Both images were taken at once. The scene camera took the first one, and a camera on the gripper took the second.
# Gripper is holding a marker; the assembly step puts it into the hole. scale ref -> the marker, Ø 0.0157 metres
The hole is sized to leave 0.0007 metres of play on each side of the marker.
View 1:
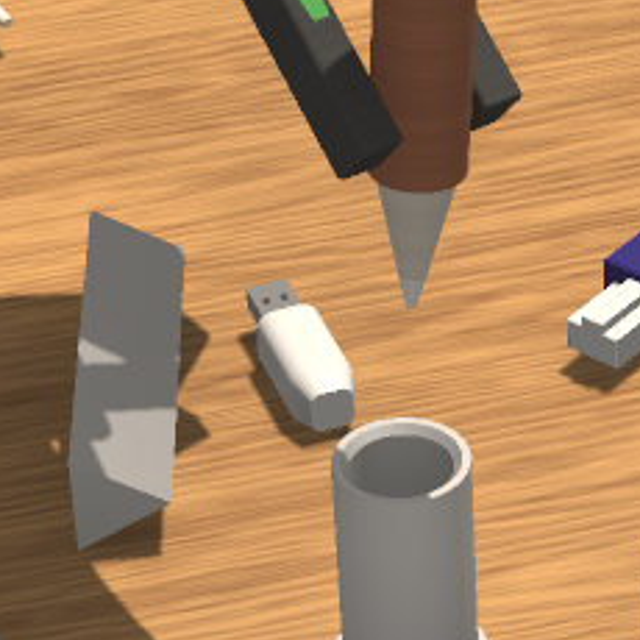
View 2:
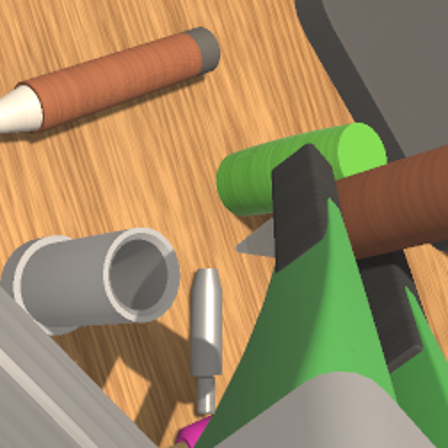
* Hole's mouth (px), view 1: (401, 460)
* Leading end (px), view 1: (411, 306)
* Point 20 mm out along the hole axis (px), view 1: (396, 360)
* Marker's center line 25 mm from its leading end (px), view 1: (417, 168)
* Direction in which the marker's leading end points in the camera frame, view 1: [-0.04, 0.84, 0.54]
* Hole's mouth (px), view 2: (142, 274)
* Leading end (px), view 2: (238, 248)
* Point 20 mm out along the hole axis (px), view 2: (192, 268)
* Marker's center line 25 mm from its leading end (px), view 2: (309, 229)
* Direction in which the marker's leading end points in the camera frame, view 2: [-0.60, 0.33, 0.73]
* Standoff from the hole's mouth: 32.9 mm
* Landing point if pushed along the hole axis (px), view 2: (153, 260)
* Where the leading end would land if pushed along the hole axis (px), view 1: (418, 472)

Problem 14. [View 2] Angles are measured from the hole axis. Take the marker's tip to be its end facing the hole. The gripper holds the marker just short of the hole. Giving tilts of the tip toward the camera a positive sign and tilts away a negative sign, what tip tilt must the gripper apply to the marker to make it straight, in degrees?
+4°

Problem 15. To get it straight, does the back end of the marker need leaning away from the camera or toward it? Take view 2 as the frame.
Away from the camera

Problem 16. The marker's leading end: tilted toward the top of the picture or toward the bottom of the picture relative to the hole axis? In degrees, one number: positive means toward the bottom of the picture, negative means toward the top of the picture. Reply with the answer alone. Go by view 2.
4

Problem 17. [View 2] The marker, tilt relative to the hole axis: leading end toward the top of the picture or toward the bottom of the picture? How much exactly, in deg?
4° down

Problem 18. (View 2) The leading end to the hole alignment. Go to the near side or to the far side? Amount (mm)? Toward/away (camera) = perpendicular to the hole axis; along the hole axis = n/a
3.4 mm to the near side

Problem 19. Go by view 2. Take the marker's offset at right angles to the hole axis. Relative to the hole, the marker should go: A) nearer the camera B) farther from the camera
A

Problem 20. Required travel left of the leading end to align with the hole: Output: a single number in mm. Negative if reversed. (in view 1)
2.8
